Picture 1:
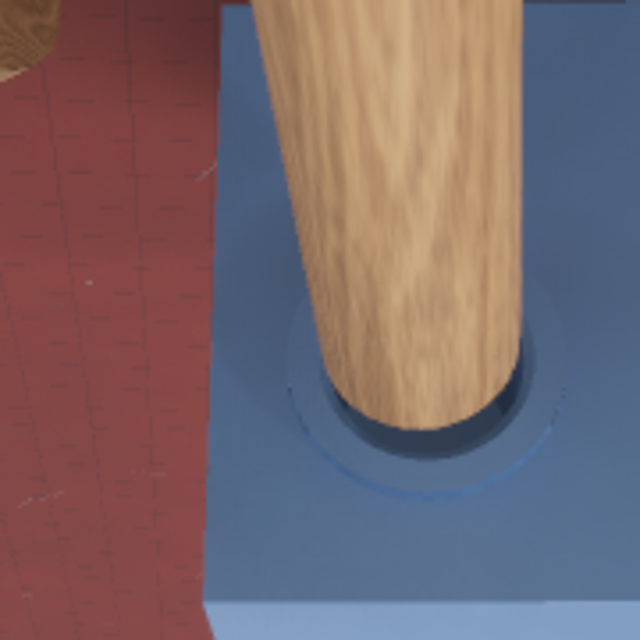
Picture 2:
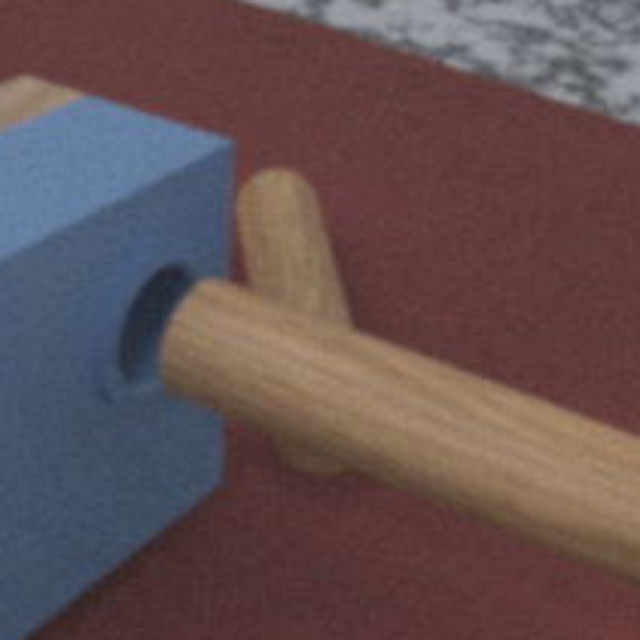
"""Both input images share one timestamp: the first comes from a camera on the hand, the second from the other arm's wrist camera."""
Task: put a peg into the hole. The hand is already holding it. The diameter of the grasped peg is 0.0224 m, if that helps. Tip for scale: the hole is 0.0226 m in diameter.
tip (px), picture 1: x=419, y=336
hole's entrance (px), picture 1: x=426, y=356
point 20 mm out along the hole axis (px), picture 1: x=428, y=288
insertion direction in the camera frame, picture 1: [0.02, 0.43, 0.90]
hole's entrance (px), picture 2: x=161, y=327
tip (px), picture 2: x=195, y=336
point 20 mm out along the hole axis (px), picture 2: x=252, y=361
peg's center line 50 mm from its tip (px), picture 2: x=441, y=433
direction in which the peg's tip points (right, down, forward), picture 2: [-0.89, -0.30, 0.33]
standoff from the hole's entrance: 7.1 mm
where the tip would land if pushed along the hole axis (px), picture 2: x=164, y=324
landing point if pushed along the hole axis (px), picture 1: x=419, y=358
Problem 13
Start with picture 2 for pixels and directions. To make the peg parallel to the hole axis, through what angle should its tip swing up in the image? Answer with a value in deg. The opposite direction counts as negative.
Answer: -1.0
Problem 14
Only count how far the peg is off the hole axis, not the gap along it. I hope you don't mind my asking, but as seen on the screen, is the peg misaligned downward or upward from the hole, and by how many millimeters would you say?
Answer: Upward, 0.7 mm
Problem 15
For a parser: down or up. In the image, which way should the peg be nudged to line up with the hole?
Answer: down
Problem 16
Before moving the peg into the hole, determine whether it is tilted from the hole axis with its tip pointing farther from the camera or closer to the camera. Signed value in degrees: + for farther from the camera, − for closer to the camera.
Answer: -4.1
